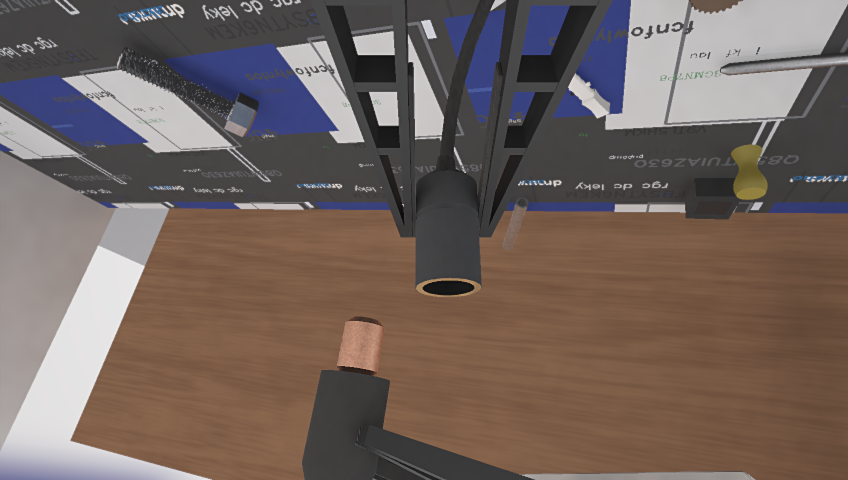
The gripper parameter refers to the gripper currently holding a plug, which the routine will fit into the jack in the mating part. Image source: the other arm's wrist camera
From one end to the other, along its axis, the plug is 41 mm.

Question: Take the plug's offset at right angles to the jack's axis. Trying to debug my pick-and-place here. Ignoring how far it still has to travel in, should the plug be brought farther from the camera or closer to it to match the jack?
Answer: Closer
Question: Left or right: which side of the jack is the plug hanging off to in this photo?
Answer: left
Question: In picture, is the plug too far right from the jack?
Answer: No
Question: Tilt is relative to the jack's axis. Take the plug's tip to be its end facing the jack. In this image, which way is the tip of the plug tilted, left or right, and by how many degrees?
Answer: Right, 7.7 degrees
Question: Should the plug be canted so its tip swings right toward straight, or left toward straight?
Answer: Left
